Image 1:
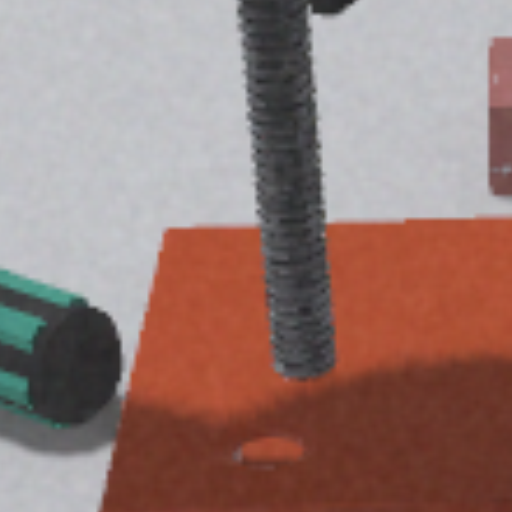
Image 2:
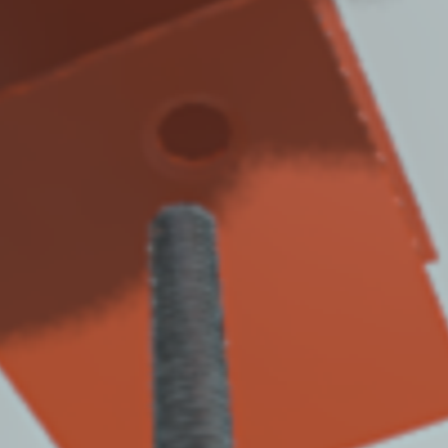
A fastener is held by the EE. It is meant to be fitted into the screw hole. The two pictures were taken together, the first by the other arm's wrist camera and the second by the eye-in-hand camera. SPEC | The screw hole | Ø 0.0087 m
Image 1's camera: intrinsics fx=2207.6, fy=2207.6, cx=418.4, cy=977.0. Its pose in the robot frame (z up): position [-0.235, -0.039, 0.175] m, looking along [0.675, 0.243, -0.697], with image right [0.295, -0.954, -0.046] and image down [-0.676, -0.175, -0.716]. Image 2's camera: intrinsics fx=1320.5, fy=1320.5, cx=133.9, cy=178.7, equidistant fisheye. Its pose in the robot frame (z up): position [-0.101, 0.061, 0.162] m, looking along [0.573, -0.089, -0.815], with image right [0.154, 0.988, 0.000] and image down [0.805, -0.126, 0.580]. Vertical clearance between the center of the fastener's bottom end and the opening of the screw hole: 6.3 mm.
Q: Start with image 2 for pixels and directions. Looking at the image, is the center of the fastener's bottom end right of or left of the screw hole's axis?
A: left

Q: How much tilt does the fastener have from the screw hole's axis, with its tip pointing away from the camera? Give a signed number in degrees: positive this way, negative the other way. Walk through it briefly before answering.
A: If it were straight, the fastener would be seen about 38° from end-on
It's seen about 38° from end-on
Its rear end leans 38 - 38 = 0°
So: 0

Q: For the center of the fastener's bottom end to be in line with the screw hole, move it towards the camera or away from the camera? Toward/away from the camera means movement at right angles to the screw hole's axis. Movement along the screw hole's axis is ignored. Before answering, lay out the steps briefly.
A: Image 2: tip at (182, 228), screw hole at (194, 139)
Image 1: tip at (305, 365), screw hole at (267, 442)
Let g be the gap along the axis, d the offset away from image 2's camera, and s the offset to the right in image 2
s ≈ -2.0 mm
In image 2 it looks 10.2 mm out along the axis: 0.56 g + 0.83 d + 0.01 s = 10.2
In image 1 it looks 8.5 mm out along the axis: 0.86 g + 0.45 d + 0.24 s = 8.5
Solving: g = 6.2 mm, d = 8.1 mm
So: towards
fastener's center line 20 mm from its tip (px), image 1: (291, 207)
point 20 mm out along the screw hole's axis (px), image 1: (250, 288)
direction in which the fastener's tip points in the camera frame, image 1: [0.05, 0.72, 0.69]
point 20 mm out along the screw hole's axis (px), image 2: (202, 247)
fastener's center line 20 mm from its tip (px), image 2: (188, 347)
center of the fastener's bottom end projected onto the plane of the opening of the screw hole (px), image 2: (181, 196)
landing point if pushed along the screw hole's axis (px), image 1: (309, 412)

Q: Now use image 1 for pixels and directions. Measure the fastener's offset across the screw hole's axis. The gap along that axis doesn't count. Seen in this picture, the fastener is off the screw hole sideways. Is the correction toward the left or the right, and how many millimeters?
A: Toward the left, 5.5 mm

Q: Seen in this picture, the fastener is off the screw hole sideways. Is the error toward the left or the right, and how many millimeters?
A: Toward the right, 5.5 mm
